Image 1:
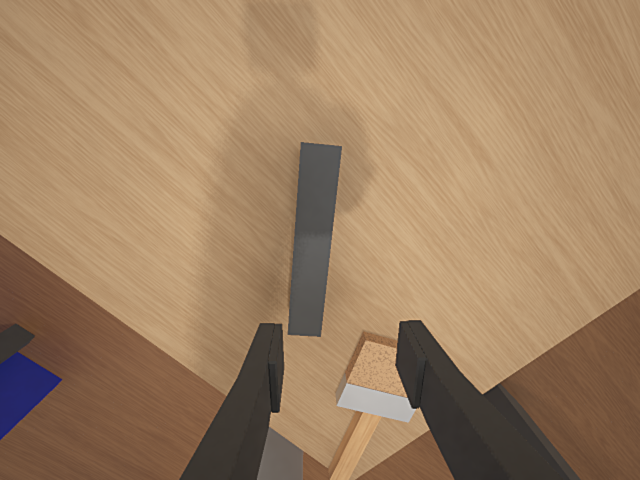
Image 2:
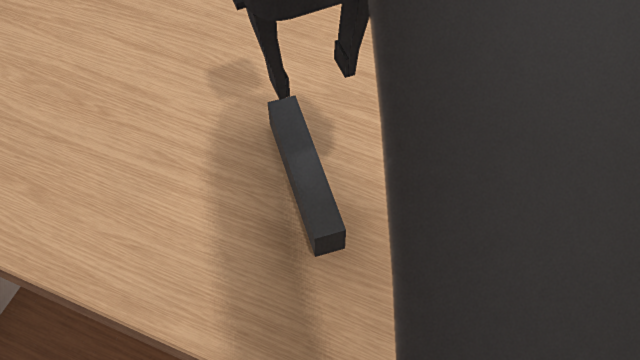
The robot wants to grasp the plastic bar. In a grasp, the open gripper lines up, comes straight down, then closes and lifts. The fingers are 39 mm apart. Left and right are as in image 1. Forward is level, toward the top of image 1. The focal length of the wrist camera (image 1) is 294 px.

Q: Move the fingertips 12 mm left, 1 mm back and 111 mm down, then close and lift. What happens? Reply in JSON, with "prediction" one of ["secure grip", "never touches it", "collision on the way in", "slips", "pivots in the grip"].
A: {"prediction": "secure grip"}

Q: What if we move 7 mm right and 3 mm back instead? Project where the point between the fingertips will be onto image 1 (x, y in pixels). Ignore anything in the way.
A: [360, 350]

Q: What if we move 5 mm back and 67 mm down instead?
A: [328, 274]
